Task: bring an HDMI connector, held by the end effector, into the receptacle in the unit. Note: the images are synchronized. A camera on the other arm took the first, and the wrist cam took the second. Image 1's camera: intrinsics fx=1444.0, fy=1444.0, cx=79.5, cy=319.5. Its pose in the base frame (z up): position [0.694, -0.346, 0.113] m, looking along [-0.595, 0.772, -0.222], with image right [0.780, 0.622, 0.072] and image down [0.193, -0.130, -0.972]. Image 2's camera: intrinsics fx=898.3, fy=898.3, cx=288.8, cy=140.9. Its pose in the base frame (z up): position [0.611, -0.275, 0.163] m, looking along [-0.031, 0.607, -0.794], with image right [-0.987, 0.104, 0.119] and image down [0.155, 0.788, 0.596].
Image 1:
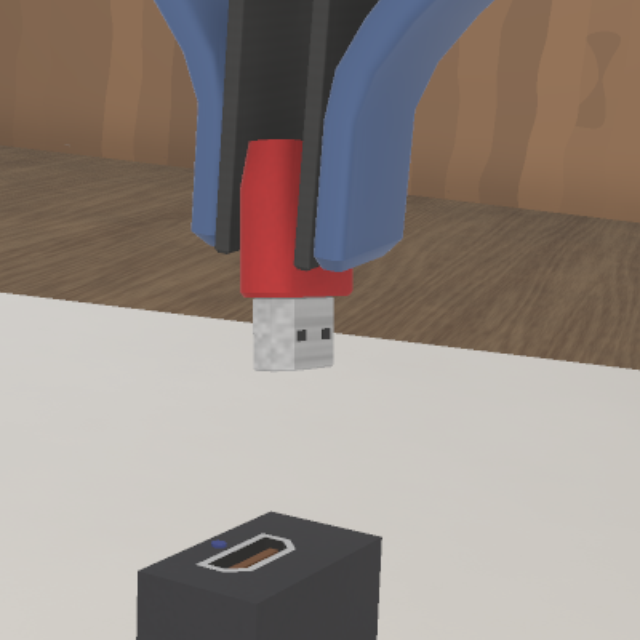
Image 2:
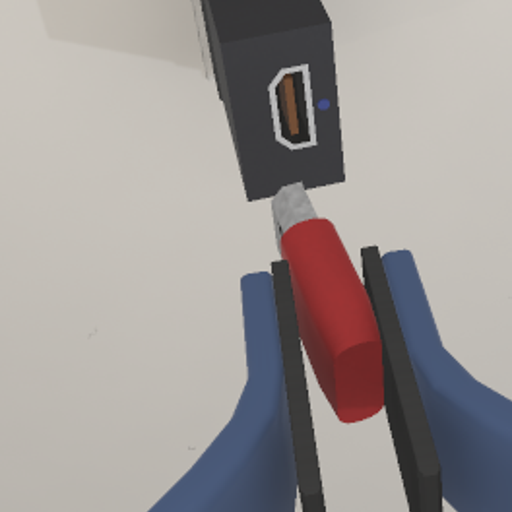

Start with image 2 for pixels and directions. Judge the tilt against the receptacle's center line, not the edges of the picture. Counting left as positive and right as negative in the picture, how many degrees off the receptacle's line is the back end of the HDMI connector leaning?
-5°
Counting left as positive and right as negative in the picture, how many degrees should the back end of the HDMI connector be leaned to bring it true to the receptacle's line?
5°
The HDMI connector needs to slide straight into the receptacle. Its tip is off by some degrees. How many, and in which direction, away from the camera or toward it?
7 degrees, toward the camera.
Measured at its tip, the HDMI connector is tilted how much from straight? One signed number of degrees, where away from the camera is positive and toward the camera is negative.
-7°
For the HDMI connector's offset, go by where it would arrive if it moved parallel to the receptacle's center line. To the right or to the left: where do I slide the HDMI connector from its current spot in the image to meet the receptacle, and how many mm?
To the right, 5.6 mm
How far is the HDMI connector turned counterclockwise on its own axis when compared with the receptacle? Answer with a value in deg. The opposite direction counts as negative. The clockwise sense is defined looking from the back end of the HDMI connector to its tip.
0
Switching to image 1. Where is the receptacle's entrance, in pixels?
(252, 554)
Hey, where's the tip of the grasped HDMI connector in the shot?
(298, 368)
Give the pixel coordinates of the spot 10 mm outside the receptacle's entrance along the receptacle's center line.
(254, 480)
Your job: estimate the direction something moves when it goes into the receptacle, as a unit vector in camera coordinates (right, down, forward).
[-0.01, 0.98, 0.18]
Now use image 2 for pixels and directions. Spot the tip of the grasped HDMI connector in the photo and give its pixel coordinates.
(288, 219)
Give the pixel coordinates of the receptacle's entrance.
(292, 109)
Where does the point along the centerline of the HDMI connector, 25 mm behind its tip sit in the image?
(352, 364)
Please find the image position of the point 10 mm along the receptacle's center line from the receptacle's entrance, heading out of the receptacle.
(305, 145)
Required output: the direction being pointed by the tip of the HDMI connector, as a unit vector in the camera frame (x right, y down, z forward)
[-0.30, -0.63, 0.71]
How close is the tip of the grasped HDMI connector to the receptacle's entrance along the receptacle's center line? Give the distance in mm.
25.5 mm
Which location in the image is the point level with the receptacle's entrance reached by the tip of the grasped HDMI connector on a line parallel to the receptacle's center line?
(258, 117)
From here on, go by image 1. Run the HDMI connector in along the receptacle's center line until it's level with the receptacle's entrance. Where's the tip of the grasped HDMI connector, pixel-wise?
(290, 563)
